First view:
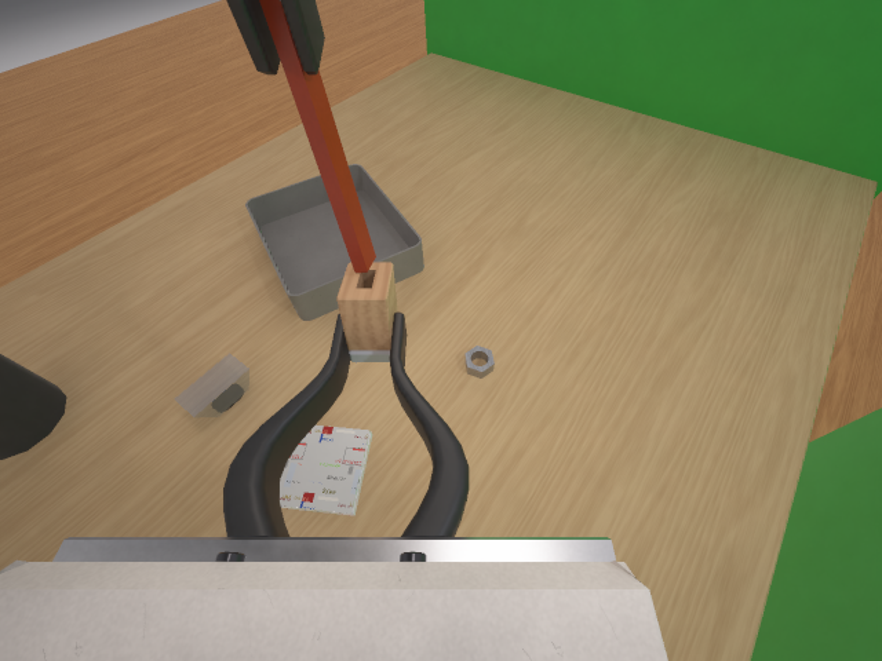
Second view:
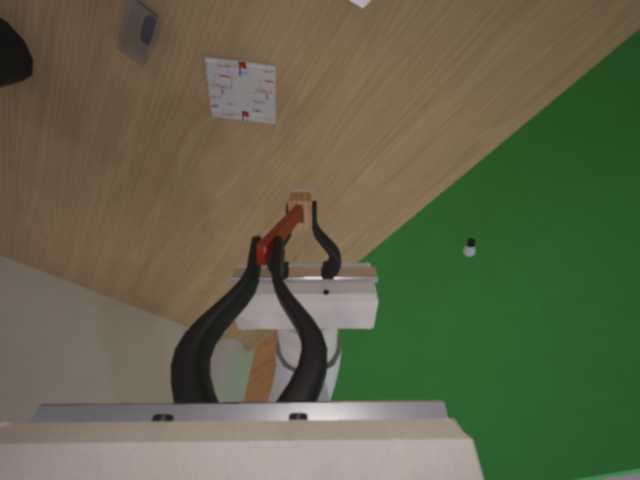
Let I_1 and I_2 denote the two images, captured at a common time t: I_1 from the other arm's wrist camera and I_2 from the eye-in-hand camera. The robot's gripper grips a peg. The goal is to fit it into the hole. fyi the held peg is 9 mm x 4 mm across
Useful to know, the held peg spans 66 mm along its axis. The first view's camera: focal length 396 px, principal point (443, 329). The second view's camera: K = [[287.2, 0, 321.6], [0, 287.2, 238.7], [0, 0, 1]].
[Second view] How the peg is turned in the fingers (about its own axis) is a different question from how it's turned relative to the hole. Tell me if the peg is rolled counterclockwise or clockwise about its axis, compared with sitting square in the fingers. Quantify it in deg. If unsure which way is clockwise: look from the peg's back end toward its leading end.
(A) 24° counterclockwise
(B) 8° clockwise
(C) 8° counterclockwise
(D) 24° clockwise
B

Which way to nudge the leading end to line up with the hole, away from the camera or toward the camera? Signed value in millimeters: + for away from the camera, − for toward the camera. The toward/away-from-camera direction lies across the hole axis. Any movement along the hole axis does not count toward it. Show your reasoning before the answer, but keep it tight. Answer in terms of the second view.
The second view: leading end at (299, 211), hole at (299, 215)
The first view: leading end at (366, 266), hole at (366, 279)
Let g be the gap along the axis, d the offset away from the second view's camera, and s the offset to the right in the second view
s ≈ -0.9 mm
In the second view it looks -2.6 mm out along the axis: 0.37 g + 0.93 d + 0.01 s = -2.6
In the first view it looks 3.7 mm out along the axis: 0.83 g - 0.51 d - 0.23 s = 3.7
Solving: g = 2.0 mm, d = -3.6 mm
So: 3.6

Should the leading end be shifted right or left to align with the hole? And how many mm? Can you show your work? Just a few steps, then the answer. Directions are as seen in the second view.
Leading end at (299, 211), hole at (299, 215)
Gap along the axis ≈ 2.0 mm
Pushed straight in, it lands at (299, 210)
Its miss has a component of 1.5 px left
Scale that way ≈ 1.61 px/mm
Offset = 1.5 / 1.61 = 0.9 mm
So: Right, 0.9 mm

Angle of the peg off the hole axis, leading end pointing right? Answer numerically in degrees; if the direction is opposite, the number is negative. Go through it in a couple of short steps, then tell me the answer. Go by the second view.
Leading end at (299, 211)
50 mm back along its center line: (272, 241)
If it were straight, that would be at (292, 250)
The difference has a component of 20.6 px left
At about 2.22 px/mm, that's 20.6 / 2.22 = 9.3 mm
Its back end leans asin(9.3 / 50) = 11° that way, so its leading end points right
So: 11

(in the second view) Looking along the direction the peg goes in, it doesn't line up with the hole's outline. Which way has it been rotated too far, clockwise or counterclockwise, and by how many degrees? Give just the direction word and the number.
clockwise 7

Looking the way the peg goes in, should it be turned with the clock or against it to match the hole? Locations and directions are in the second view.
Against it

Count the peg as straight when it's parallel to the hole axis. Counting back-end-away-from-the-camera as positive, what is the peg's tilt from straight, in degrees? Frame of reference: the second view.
-3 degrees
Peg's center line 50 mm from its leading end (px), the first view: (301, 67)
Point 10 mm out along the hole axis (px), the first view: (361, 249)
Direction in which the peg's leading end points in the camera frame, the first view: [0.17, 0.79, 0.59]
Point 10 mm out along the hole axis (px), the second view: (298, 222)
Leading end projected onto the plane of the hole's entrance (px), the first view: (367, 272)

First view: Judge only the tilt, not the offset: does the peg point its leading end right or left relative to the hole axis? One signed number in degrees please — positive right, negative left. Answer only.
9
